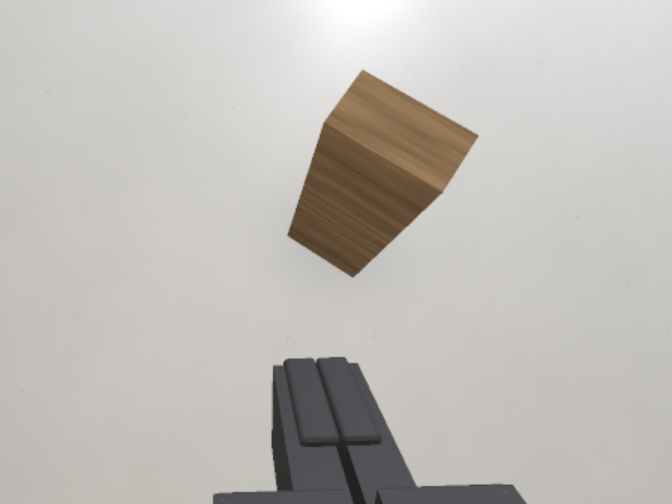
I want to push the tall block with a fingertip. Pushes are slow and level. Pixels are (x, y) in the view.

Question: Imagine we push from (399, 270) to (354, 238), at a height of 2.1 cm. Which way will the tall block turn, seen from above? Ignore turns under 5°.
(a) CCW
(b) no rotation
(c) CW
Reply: b
